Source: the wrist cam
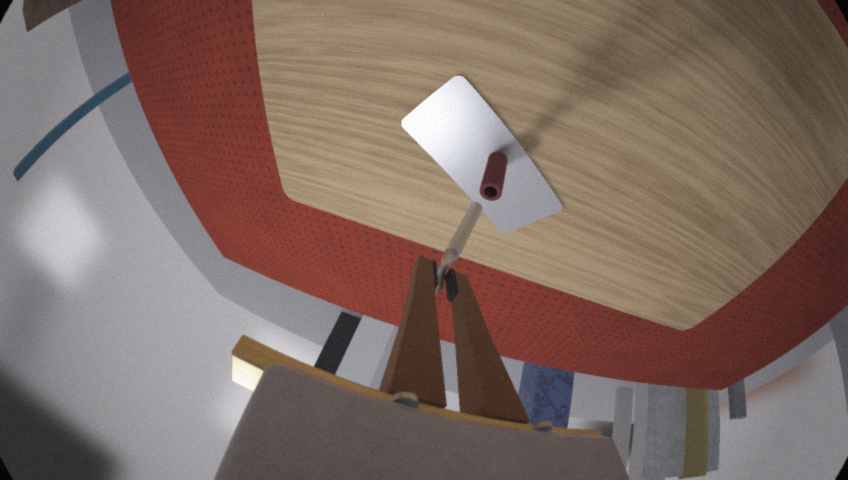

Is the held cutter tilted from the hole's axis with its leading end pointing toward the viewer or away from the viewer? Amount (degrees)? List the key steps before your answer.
Leading end at (476, 206)
50 mm back along its center line: (441, 272)
If it were straight, that would be at (455, 280)
The difference has a component of 3.2 px toward the viewer
At about 1.29 px/mm, that's 3.2 / 1.29 = 2.5 mm
Its back end leans asin(2.5 / 50) = 3° that way, so its leading end points away from the viewer
So: Away, 3 deg

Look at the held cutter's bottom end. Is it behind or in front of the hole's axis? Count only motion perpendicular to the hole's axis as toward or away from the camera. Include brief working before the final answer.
Leading end at (476, 206), hole at (490, 192)
Gap along the axis ≈ 17.4 mm
Pushed straight in, it lands at (482, 187)
Its miss has a component of 2.2 px toward the viewer
Scale that way ≈ 1.33 px/mm
Offset = 2.2 / 1.33 = 1.7 mm
So: In front

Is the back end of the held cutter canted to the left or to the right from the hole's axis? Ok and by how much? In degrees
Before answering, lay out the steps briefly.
Leading end at (476, 206)
50 mm back along its center line: (441, 272)
If it were straight, that would be at (455, 280)
The difference has a component of 14.8 px to the left
At about 2.3 px/mm, that's 14.8 / 2.3 = 6.4 mm
Its back end leans asin(6.4 / 50) = 7° that way, so its leading end points to the right
So: Left, 7 deg
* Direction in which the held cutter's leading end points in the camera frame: [0.42, -0.64, 0.64]
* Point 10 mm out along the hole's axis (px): (488, 202)
